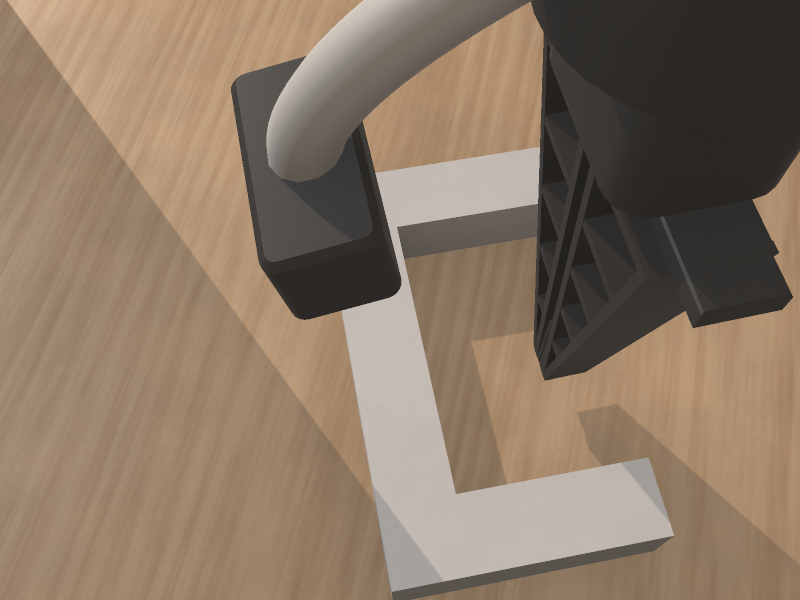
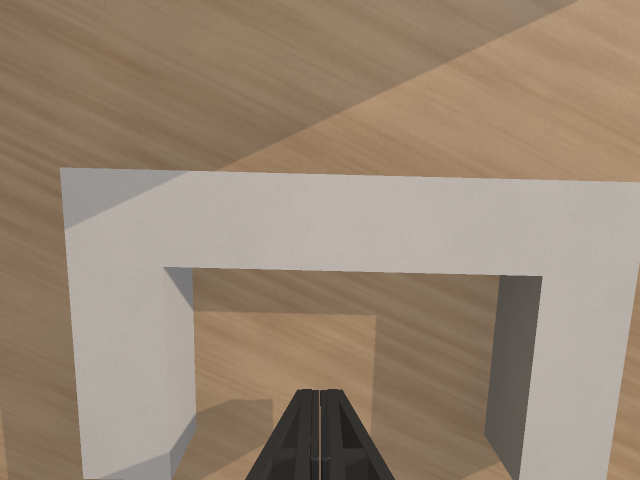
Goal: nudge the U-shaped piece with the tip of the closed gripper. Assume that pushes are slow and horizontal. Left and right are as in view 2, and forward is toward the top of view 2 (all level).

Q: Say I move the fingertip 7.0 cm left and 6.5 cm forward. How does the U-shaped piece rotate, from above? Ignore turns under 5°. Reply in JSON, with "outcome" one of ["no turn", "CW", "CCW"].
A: {"outcome": "CW"}
